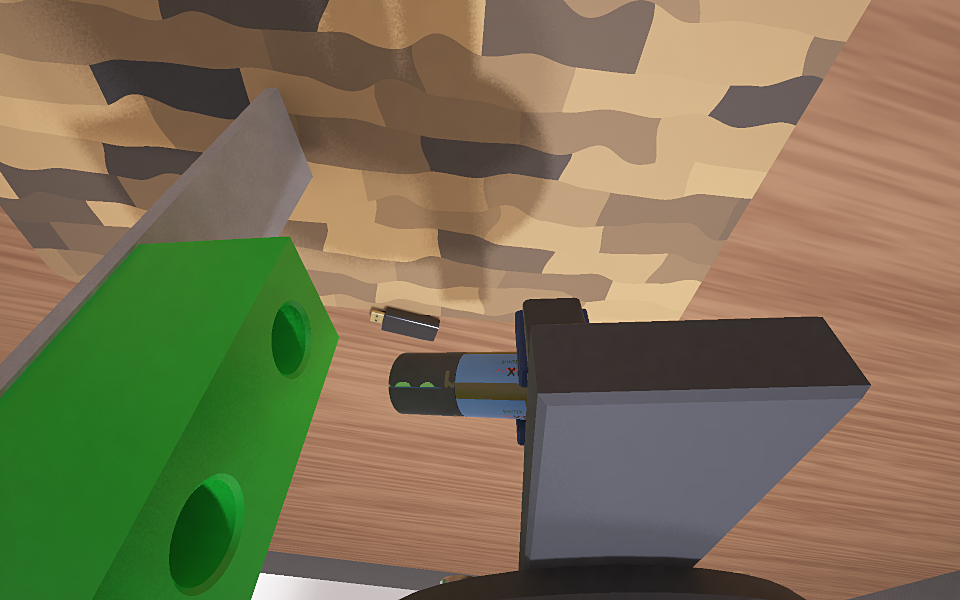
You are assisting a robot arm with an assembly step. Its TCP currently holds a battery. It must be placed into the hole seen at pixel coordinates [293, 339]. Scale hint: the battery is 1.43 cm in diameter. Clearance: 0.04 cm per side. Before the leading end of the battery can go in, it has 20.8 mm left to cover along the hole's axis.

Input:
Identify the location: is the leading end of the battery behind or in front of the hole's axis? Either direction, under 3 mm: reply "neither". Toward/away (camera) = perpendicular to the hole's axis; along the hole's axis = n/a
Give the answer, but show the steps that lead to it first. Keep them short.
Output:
Leading end at [403, 382], hole at [293, 339]
Gap along the axis ≈ 20.8 mm
Pushed straight in, it lands at [319, 384]
Its miss has a component of 27.8 px away from the viewer
Scale that way ≈ 2.08 px/mm
Offset = 27.8 / 2.08 = 13.4 mm
Answer: Behind

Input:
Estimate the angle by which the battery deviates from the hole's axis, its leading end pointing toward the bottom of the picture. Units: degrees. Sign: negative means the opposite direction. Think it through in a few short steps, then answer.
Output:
Leading end at [403, 382]
20 mm back along its center line: [482, 384]
If it were straight, that would be at [487, 381]
The difference has a component of 1.5 px toward the bottom of the picture
At about 4.46 px/mm, that's 1.5 / 4.46 = 0.3 mm
Its tail end leans asin(0.3 / 20) = 1° that way, so its leading end points toward the top of the picture
Answer: -1

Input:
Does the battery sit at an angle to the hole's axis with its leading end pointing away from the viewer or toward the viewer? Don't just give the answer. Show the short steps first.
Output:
If it were straight, the battery would be seen about 75° from end-on
It's seen about 59° from end-on
Its tail end leans 75 - 59 = 16° toward the viewer, so its leading end points away from the viewer
Answer: Away

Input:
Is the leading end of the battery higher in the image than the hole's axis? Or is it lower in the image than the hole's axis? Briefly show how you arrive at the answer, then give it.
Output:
Leading end at [403, 382], hole at [293, 339]
Gap along the axis ≈ 20.8 mm
Pushed straight in, it lands at [319, 384]
Its miss has a component of 45.6 px toward the bottom of the picture
Scale that way ≈ 4.4 px/mm
Offset = 45.6 / 4.4 = 10.4 mm
Answer: Lower
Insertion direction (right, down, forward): [-0.99, 0.04, 0.10]
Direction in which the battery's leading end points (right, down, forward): [-0.93, 0.05, 0.36]
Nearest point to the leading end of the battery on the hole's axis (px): [386, 336]
